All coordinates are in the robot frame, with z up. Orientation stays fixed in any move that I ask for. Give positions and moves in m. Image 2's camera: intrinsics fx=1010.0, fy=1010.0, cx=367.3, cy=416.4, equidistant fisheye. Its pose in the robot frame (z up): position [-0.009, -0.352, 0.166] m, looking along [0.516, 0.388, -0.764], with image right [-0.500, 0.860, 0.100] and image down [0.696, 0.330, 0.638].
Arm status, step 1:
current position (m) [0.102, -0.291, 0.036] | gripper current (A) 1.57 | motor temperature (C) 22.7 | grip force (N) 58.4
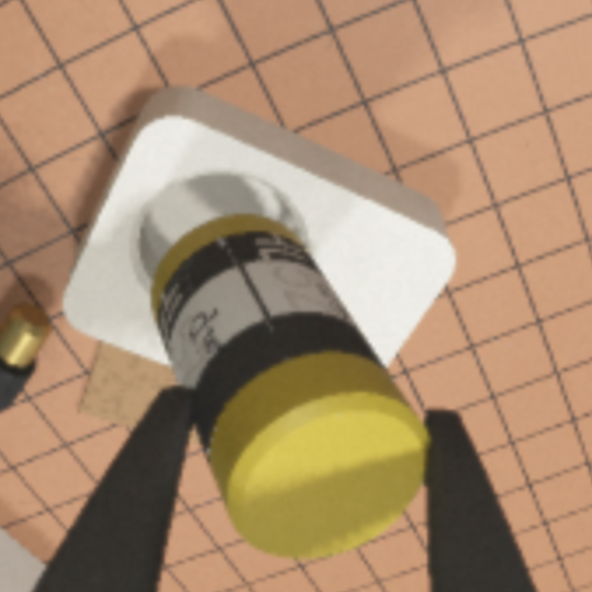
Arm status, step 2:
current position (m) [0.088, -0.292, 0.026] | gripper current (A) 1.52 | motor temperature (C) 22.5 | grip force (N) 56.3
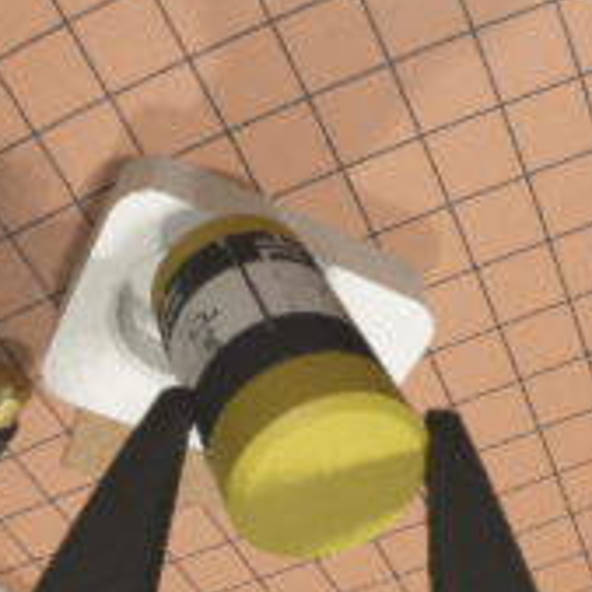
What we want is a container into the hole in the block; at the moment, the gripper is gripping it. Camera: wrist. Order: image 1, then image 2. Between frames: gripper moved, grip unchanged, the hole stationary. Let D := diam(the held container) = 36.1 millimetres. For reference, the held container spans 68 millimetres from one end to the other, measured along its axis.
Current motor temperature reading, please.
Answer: 22.5 C

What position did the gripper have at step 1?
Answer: [0.102, -0.291, 0.036]

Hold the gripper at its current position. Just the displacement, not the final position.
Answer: [0.000, 0.000, 0.000]
